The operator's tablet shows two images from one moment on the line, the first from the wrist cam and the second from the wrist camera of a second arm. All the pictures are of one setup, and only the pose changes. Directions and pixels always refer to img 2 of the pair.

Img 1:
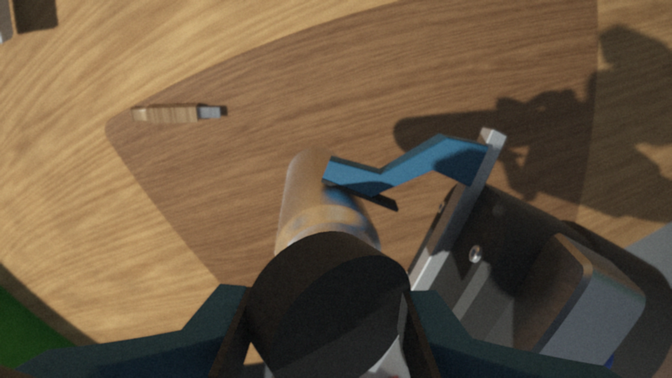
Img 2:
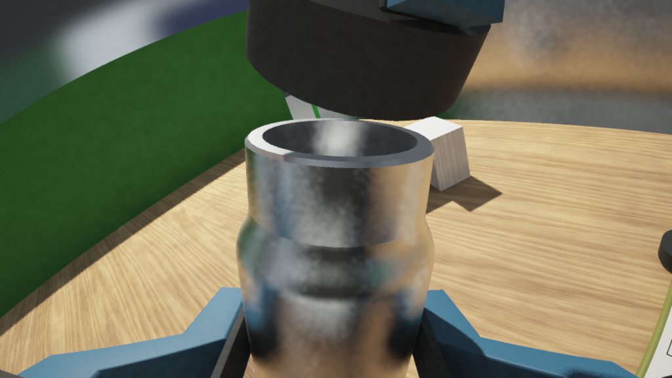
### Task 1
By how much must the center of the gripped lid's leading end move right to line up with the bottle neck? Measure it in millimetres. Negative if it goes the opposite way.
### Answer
-1.7

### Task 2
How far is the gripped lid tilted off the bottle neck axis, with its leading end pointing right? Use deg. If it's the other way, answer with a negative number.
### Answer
-10

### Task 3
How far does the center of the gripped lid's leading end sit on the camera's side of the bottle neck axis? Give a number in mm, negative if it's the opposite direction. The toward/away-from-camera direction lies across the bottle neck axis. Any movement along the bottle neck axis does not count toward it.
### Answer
-5.8

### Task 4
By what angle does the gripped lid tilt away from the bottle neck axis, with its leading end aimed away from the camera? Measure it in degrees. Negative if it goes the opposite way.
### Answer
27
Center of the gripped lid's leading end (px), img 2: [355, 54]
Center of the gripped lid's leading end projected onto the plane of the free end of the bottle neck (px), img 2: [352, 126]
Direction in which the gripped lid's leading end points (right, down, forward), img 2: [-0.19, 0.64, 0.75]

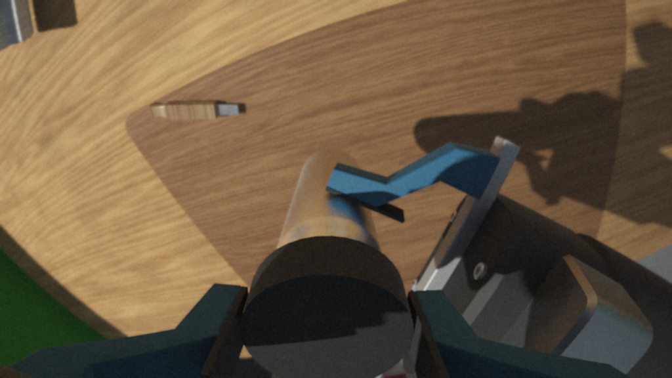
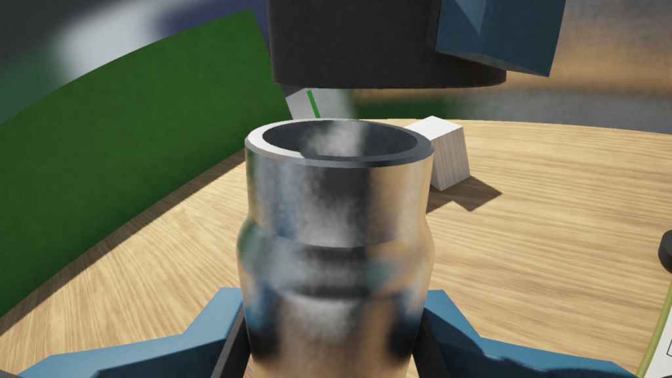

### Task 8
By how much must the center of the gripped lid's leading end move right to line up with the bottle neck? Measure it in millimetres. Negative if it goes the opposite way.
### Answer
-6.3

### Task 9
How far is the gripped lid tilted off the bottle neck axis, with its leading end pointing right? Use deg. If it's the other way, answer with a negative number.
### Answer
5

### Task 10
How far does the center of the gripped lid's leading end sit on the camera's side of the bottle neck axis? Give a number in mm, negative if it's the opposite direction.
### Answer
-3.0

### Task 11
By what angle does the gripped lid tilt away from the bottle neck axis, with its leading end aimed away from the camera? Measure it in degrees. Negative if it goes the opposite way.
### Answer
2
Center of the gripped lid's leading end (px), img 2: [389, 74]
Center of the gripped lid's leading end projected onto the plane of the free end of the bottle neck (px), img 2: [385, 132]
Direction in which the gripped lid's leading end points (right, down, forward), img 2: [0.05, 0.91, 0.40]
